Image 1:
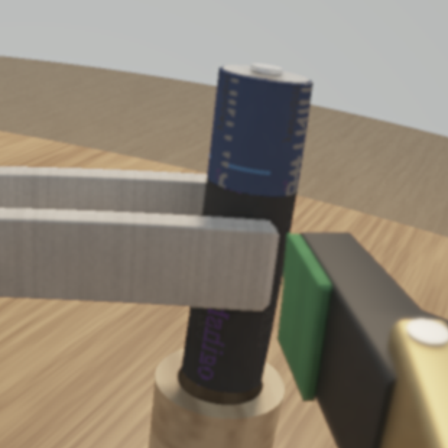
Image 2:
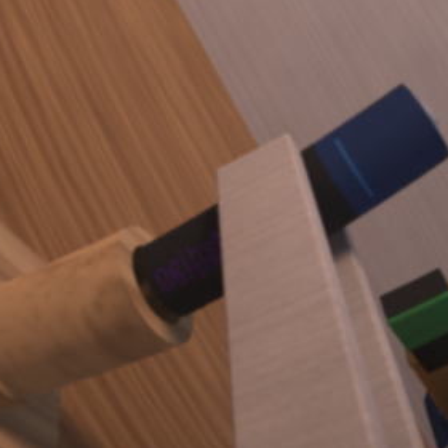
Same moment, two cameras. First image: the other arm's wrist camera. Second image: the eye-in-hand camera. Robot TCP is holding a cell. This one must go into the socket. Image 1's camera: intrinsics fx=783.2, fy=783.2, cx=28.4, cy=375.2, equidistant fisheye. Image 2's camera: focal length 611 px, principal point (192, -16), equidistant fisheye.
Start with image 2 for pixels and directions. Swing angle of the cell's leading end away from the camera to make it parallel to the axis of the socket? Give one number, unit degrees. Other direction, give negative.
0
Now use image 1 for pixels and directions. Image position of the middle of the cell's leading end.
(221, 372)
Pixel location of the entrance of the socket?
(220, 379)
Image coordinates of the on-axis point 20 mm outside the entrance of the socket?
(231, 299)
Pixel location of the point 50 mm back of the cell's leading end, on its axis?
(256, 148)
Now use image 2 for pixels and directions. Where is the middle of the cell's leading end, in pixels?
(165, 280)
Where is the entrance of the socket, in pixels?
(157, 284)
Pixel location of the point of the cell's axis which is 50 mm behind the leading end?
(365, 161)
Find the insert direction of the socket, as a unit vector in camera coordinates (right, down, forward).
[-0.85, 0.52, 0.13]
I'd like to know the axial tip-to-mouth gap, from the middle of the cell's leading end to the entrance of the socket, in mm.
1.9 mm
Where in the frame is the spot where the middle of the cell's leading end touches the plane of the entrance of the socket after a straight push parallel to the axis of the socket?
(157, 283)
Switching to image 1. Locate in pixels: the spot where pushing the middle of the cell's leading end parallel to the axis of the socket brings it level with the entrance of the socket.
(220, 379)
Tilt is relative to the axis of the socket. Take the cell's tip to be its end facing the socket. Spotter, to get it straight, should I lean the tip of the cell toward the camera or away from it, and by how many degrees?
Away from the camera, 3°
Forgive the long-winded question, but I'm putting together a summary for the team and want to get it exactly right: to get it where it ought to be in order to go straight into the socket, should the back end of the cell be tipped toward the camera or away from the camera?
Toward
